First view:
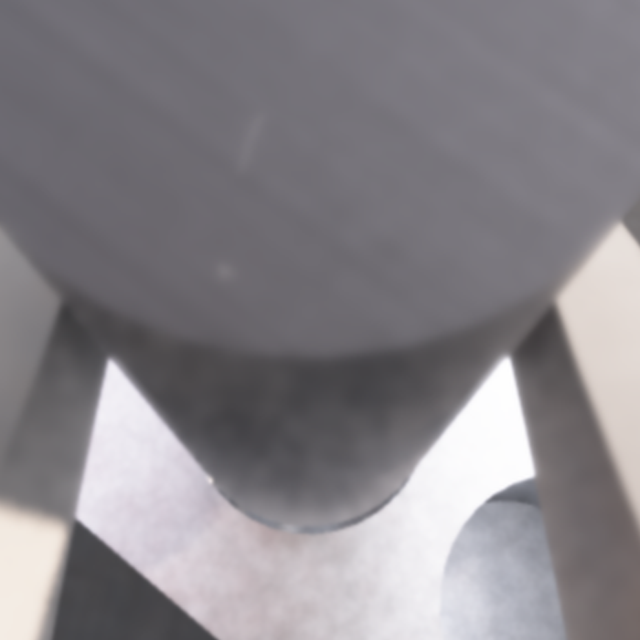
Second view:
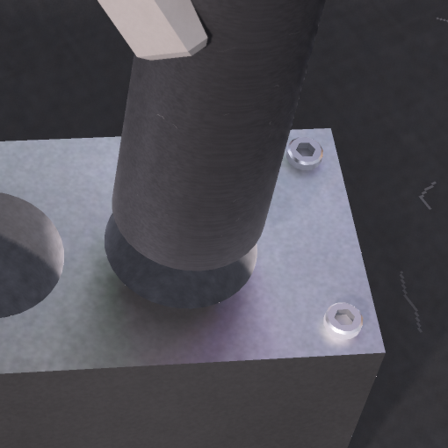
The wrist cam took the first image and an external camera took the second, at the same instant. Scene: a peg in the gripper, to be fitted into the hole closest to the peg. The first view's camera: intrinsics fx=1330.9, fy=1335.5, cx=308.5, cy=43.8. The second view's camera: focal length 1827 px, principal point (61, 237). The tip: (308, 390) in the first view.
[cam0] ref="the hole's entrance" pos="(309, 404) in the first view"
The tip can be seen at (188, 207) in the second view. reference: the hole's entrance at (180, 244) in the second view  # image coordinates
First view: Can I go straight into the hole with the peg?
Yes. It's lined up and straight, so push it straight in.

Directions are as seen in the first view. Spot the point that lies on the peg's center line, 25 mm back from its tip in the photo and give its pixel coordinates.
(308, 340)

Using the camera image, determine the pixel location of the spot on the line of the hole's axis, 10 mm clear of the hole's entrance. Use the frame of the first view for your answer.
(309, 389)

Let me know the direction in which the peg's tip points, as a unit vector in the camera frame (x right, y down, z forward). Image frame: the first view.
[0.00, 0.38, 0.92]

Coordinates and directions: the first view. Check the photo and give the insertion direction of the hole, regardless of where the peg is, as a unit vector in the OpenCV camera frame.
[0.00, 0.38, 0.92]

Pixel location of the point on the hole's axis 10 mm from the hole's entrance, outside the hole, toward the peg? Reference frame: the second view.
(189, 205)

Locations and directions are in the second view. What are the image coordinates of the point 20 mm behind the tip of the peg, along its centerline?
(206, 122)

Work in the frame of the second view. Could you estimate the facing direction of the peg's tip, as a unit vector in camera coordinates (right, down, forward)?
[-0.07, 0.58, 0.81]

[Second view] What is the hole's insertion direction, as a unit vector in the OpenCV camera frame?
[-0.07, 0.58, 0.81]

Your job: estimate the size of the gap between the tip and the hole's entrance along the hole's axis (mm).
9.6

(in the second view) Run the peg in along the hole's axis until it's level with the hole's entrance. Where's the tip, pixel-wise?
(181, 244)

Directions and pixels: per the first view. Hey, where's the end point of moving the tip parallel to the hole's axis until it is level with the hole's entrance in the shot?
(308, 404)

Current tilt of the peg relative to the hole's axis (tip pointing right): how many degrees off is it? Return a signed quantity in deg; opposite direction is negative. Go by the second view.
0.0

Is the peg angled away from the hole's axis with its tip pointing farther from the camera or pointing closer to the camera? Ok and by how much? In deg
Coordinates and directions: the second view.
0.0°
